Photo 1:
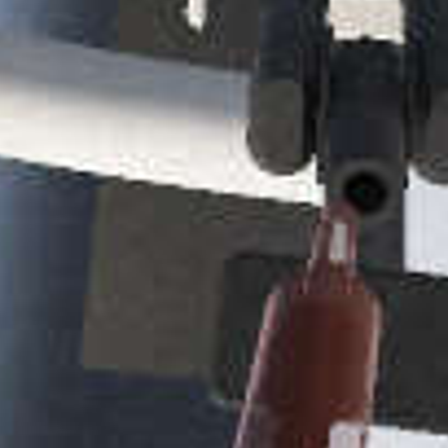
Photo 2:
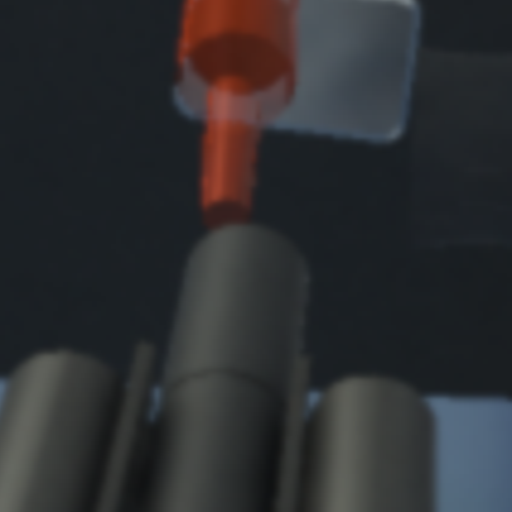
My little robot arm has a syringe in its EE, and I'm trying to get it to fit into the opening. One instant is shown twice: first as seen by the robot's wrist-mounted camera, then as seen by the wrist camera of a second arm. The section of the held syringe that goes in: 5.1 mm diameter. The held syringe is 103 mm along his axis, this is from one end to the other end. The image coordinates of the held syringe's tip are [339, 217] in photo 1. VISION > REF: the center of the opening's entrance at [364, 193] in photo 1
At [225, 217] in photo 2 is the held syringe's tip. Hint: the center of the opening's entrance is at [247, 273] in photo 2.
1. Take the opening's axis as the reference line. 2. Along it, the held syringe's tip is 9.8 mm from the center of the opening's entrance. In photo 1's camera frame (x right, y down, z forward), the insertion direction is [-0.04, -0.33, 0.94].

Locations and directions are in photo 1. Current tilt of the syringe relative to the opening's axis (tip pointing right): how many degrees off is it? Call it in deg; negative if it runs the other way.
3
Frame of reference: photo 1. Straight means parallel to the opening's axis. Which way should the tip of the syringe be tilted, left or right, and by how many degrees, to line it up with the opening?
Left, 3 degrees
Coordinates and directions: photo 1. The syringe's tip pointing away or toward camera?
toward
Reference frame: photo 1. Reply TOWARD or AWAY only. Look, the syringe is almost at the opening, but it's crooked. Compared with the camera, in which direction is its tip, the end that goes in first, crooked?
TOWARD
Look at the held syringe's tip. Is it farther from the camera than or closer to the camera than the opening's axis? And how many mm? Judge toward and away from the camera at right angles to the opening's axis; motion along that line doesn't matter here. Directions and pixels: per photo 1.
closer, 1.1 mm
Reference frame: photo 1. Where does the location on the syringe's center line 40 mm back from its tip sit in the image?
[306, 421]
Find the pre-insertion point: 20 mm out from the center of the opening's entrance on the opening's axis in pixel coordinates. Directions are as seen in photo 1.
[364, 263]
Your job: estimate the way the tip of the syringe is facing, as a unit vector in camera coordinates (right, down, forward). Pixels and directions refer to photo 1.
[0.03, -0.41, 0.91]
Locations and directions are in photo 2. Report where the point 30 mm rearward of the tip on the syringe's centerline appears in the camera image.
[240, 38]
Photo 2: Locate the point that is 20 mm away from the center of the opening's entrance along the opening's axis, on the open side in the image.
[267, 152]
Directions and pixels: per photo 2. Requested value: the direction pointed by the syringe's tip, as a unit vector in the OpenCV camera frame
[0.00, 0.48, -0.88]
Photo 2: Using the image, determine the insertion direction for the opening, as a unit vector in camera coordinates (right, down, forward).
[-0.05, 0.40, -0.92]
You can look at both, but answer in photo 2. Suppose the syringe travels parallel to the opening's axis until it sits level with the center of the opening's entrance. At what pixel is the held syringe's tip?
[213, 280]
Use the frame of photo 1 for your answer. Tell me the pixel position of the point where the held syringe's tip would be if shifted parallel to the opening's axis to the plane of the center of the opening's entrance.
[341, 184]
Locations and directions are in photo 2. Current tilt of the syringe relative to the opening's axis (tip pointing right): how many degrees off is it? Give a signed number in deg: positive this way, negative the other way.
4
